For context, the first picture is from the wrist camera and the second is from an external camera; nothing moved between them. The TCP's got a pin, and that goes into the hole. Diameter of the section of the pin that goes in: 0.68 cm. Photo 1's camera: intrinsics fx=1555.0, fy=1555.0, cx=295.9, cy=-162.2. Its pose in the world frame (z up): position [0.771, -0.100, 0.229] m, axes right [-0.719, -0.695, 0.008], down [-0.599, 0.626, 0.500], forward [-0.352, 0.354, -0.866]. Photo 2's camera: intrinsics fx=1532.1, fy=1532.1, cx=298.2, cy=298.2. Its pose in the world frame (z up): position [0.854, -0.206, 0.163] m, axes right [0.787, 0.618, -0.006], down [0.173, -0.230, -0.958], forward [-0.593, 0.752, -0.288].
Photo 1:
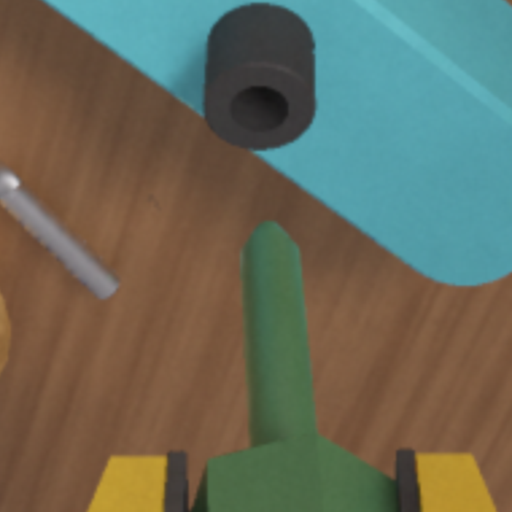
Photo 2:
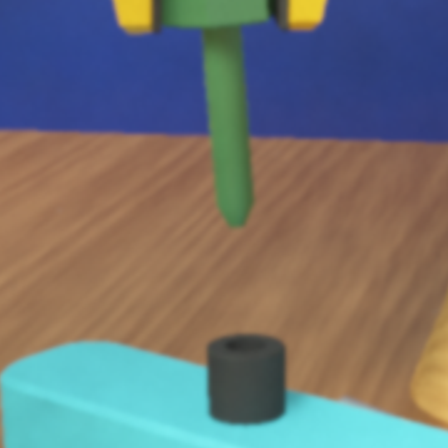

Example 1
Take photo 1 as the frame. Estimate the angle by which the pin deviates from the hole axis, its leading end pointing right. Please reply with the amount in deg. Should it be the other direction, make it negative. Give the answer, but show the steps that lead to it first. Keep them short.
Leading end at (267, 230)
30 mm back along its center line: (284, 450)
If it were straight, that would be at (265, 452)
The difference has a component of 18.9 px right
At about 10.3 px/mm, that's 18.9 / 10.3 = 1.8 mm
Its rear end leans asin(1.8 / 30) = 3° that way, so its leading end points left
Answer: -3
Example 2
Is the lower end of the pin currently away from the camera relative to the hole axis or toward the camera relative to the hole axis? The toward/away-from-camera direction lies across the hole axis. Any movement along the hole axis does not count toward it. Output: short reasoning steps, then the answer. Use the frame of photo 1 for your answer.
Photo 1: leading end at (267, 230), hole at (259, 109)
Photo 2: leading end at (237, 225), hole at (245, 345)
Let g be the gap along the axis, d the offset away from photo 1's camera, and s the offset to the right in photo 1
s ≈ 1.2 mm
In photo 1 it looks 13.6 mm out along the axis: 0.64 g + 0.77 d = 13.6
In photo 2 it looks 21.0 mm out along the axis: 0.95 g + 0.32 d - 0.01 s = 21.0
Solving: g = 22.5 mm, d = -1.0 mm
Answer: toward
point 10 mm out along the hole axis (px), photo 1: (258, 162)
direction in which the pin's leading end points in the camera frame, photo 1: [-0.07, -0.49, 0.87]
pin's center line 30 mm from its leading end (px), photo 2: (223, 55)
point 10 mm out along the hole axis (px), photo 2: (244, 291)
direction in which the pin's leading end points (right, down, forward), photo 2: [0.07, 0.95, 0.30]
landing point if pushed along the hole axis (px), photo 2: (239, 347)
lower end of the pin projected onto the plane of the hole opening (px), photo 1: (269, 102)
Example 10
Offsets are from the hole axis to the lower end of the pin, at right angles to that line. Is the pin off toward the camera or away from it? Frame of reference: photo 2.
toward
